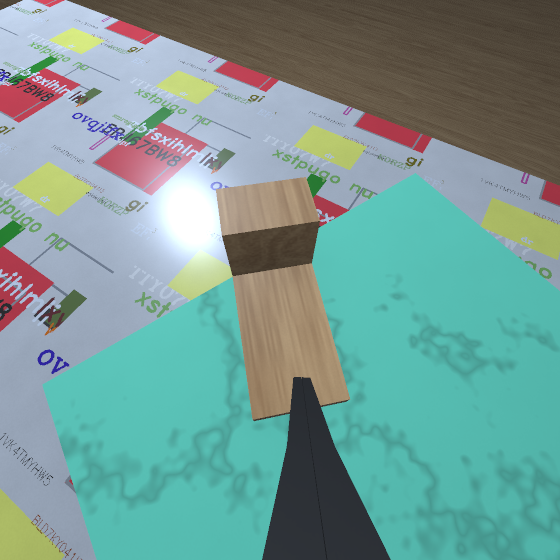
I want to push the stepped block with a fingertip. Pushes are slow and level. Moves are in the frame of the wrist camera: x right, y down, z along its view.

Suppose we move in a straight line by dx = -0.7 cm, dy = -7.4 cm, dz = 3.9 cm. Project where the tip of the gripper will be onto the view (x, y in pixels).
(284, 227)

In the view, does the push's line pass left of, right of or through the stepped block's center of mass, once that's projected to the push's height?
Right of it

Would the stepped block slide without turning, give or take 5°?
No

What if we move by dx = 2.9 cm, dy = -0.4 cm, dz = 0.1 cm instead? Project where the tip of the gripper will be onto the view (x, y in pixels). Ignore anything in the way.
(368, 372)

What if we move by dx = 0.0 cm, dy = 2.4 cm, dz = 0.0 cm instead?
(301, 436)

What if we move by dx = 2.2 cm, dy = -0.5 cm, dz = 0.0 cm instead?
(351, 370)

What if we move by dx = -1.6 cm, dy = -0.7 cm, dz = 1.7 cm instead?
(265, 355)

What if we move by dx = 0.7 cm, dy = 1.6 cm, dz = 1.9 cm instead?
(313, 400)
